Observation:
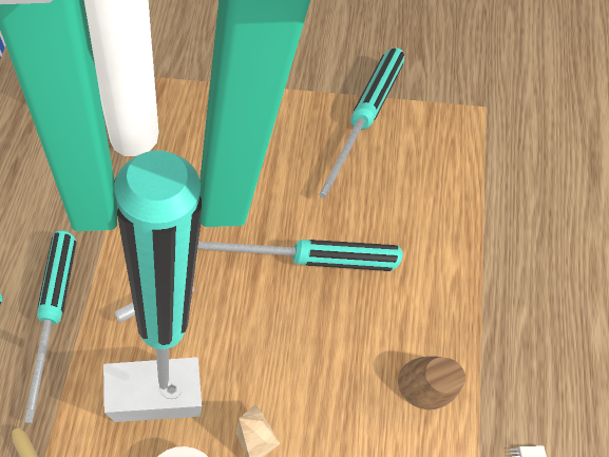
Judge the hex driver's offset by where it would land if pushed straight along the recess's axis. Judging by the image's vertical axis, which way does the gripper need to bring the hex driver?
Up
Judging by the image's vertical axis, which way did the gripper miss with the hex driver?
Down
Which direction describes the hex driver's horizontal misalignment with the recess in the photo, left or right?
Left
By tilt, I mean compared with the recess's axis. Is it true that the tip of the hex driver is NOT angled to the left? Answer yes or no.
no
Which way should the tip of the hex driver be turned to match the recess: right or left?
Right
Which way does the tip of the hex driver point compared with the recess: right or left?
Left
